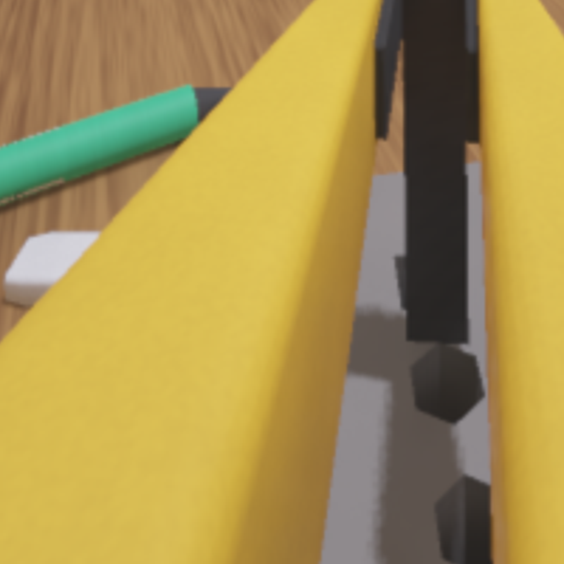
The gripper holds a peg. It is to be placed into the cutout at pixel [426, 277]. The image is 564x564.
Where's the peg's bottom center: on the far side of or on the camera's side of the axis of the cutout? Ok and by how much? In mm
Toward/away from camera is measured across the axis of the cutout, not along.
camera's side, 15.5 mm
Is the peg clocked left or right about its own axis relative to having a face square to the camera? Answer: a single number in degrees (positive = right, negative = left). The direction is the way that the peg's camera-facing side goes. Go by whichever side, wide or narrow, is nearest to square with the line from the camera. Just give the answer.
-2.4
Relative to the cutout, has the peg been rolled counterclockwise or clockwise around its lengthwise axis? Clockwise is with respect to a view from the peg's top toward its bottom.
clockwise
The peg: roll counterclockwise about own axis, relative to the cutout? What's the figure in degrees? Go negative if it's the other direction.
-12.6
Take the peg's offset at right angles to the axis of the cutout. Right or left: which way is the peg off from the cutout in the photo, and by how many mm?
Right, 2.2 mm
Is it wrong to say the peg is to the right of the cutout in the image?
No
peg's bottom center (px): [438, 313]
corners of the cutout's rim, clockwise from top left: [393, 256], [450, 247], [462, 300], [401, 310]
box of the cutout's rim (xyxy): [393, 247, 462, 310]
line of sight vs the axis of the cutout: 46.1°
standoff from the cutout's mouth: 8.1 mm
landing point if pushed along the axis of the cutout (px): [439, 355]
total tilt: 0.0°
